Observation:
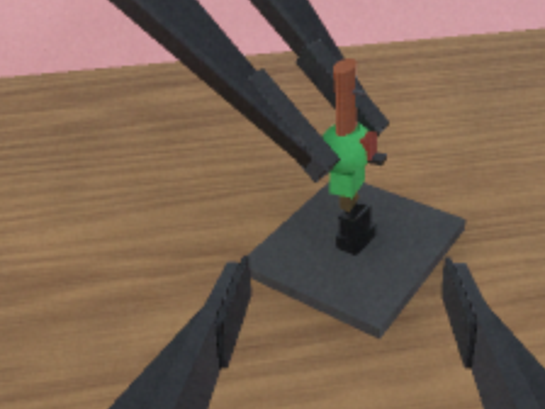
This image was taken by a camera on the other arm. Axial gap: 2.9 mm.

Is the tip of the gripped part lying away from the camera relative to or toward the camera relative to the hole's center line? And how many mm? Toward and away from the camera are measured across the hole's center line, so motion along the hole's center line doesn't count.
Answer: 0 mm
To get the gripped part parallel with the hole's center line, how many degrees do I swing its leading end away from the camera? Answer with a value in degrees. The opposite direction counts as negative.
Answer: 2
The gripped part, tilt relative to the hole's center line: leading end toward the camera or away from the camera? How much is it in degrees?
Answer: toward, 2°
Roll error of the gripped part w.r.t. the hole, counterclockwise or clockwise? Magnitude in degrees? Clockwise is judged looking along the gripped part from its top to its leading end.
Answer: Can't tell exactly from this view: somewhere between 3° counterclockwise and 41° counterclockwise. A closer look or another angle would help.
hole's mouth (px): [354, 210]
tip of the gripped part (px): [348, 205]
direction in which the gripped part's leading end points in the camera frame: [0.00, 0.72, 0.69]
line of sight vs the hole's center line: 51°
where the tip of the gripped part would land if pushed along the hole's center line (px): [348, 210]
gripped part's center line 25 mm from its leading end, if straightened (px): [345, 156]
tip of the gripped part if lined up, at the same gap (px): [354, 204]
